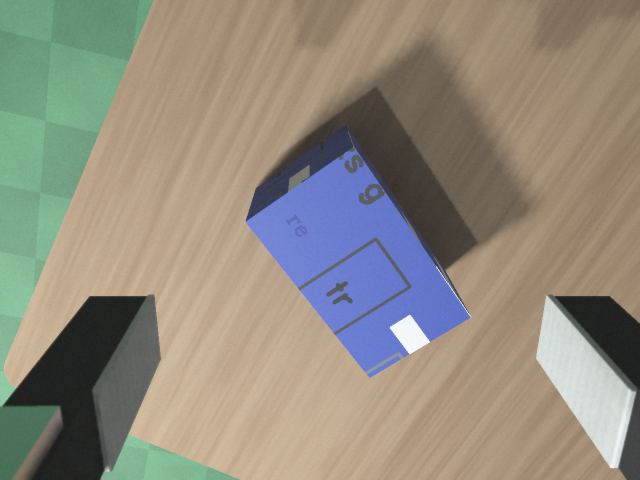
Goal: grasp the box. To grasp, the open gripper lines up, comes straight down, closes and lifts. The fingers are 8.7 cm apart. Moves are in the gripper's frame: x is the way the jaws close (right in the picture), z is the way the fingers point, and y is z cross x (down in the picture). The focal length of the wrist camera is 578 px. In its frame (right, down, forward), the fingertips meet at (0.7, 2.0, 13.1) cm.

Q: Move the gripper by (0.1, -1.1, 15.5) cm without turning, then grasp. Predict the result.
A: It slips out as the fingers close.
